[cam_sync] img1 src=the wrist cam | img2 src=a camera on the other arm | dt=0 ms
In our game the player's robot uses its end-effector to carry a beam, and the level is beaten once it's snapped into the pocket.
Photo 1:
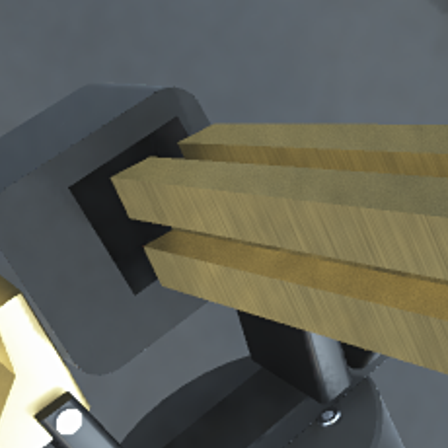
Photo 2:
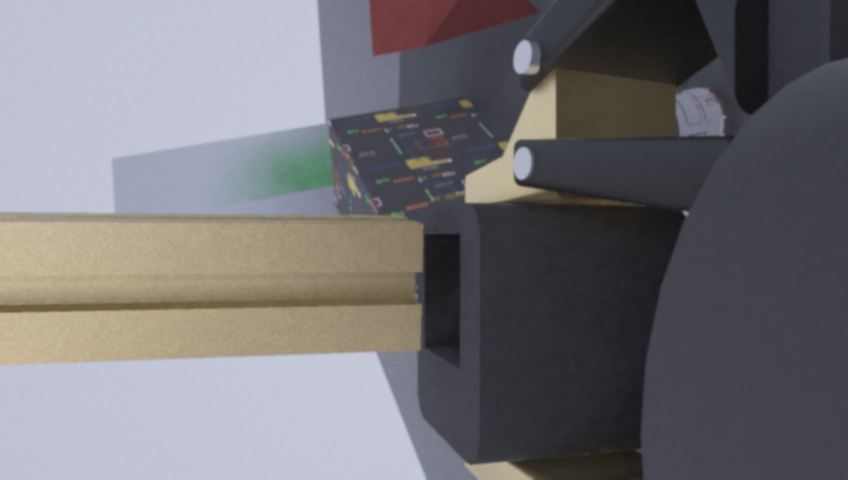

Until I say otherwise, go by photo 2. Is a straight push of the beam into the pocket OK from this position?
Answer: Not yet. Tilt the beam's rear end 3 degrees toward the viewer, pivoting on its tip. Roll it 6 degrees anticlockwise, as seen from its rear end. Move the beam 3.1 mm toward the bottom of the picture and 1.4 mm away from the viewer. Then push it straight in.
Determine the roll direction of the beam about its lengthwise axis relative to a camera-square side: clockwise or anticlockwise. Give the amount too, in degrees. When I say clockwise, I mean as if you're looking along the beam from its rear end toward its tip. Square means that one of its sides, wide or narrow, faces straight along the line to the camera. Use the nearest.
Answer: Clockwise, 10 degrees
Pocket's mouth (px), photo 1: (156, 205)
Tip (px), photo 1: (188, 203)
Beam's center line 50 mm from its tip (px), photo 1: (332, 224)
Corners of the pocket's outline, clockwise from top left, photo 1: (68, 187), (177, 115), (237, 221), (134, 295)
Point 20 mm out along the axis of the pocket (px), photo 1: (206, 218)
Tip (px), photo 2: (410, 277)
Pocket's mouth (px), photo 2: (440, 295)
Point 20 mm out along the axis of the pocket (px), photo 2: (326, 297)
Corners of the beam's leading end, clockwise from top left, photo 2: (401, 215), (423, 224), (420, 350), (399, 321)
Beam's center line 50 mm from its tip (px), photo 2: (94, 281)
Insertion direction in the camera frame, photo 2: [0.97, 0.00, 0.26]
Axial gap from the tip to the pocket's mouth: 5.8 mm
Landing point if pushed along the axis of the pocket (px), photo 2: (442, 277)
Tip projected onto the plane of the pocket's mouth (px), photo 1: (174, 200)
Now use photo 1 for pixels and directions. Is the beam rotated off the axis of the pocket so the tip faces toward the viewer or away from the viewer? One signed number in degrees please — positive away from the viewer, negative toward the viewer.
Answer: +2
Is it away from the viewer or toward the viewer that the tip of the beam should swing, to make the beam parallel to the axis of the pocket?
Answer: Toward
